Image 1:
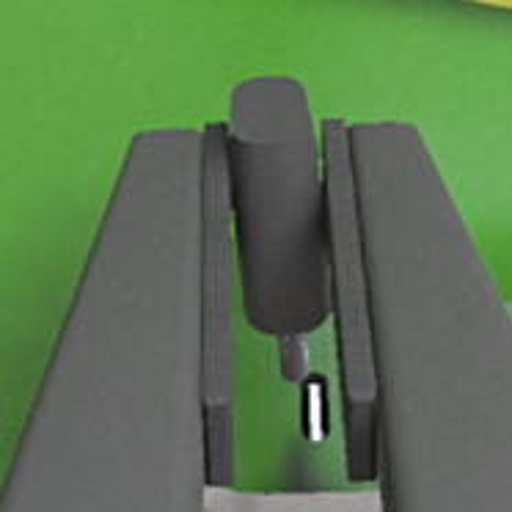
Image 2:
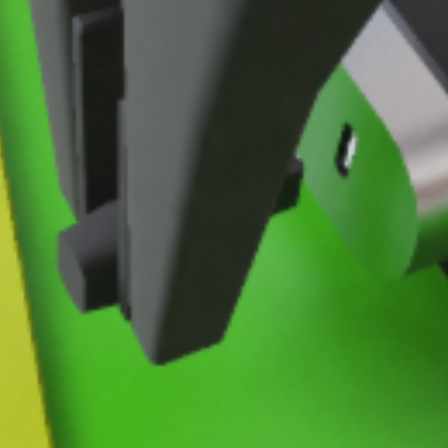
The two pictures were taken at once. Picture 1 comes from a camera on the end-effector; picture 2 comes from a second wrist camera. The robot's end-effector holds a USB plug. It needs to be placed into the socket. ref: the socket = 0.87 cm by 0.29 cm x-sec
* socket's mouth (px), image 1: [314, 405]
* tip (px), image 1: [293, 352]
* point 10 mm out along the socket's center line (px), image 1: [310, 325]
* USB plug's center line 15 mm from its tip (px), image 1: [280, 224]
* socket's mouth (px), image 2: [345, 151]
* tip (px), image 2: [296, 180]
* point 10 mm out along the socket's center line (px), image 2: [268, 178]
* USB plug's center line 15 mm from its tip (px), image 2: [177, 229]
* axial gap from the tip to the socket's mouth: 7.5 mm
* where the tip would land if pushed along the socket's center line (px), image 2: [354, 158]
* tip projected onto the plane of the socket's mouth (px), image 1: [296, 411]
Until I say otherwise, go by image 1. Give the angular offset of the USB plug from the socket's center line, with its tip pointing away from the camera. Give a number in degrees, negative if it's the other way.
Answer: -1
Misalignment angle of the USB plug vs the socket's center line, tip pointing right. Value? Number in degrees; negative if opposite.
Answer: 2
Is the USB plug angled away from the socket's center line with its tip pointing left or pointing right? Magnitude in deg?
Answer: 2 degrees right
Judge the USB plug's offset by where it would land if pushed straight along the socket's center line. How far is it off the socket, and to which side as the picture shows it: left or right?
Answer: 1.8 mm to the left
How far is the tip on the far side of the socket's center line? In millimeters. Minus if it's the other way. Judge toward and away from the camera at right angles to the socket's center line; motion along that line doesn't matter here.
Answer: -0.7
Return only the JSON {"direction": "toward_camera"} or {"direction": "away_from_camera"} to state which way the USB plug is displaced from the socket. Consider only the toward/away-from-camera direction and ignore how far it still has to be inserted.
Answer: {"direction": "toward_camera"}
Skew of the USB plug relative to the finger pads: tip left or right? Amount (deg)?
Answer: 3 degrees right
